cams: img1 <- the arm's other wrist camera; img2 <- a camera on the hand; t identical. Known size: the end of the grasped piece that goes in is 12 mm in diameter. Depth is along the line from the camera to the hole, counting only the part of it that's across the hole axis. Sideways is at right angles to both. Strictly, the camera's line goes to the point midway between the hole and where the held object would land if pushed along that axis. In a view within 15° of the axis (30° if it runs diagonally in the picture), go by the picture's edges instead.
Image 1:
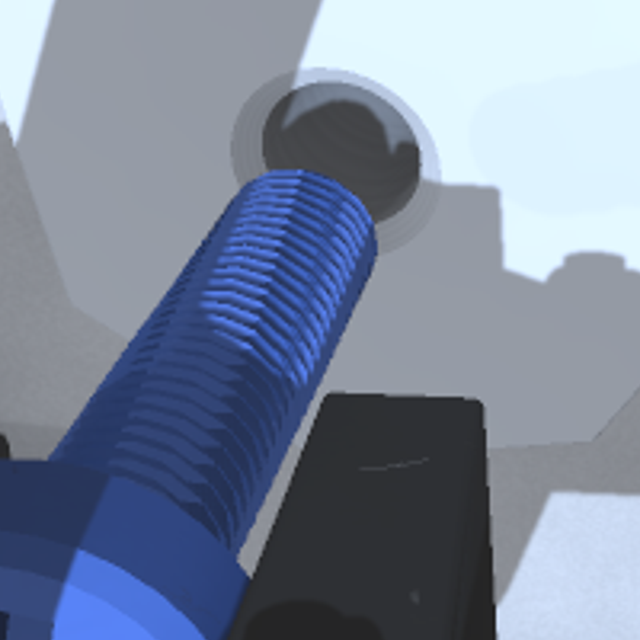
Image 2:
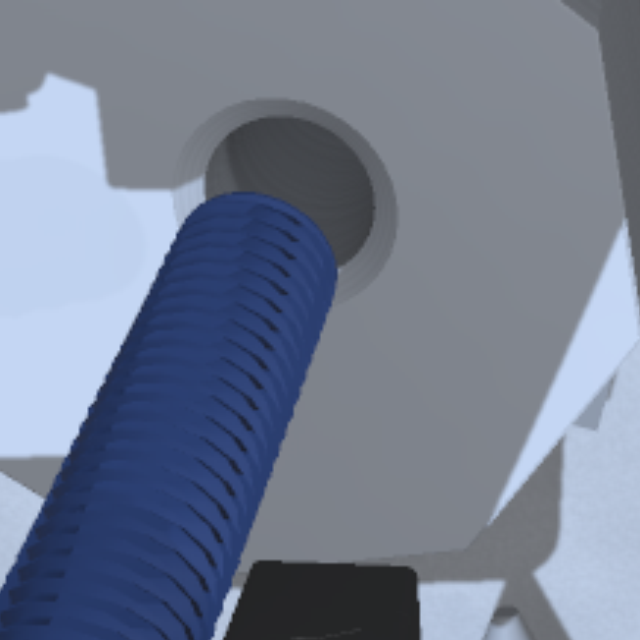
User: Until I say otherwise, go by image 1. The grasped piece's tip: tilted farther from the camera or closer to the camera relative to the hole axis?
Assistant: farther

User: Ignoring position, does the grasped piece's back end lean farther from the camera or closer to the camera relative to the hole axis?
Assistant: closer

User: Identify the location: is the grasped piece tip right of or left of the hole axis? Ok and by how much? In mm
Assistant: right, 0.2 mm

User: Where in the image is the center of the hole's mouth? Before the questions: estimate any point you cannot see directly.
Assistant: [336, 165]

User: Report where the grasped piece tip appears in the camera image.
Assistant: [301, 239]

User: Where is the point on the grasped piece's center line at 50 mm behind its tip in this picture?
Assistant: [130, 531]

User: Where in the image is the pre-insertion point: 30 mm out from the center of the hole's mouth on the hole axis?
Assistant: [241, 347]

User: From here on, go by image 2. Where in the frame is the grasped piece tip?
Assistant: [258, 261]

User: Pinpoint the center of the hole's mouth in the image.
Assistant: [285, 207]

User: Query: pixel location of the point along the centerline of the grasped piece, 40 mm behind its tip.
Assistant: [115, 597]

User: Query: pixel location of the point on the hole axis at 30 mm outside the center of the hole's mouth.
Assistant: [213, 368]

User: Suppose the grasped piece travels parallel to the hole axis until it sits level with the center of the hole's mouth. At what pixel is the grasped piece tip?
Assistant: [285, 202]

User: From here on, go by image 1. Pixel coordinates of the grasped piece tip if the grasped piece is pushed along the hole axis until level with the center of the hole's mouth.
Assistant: [336, 170]
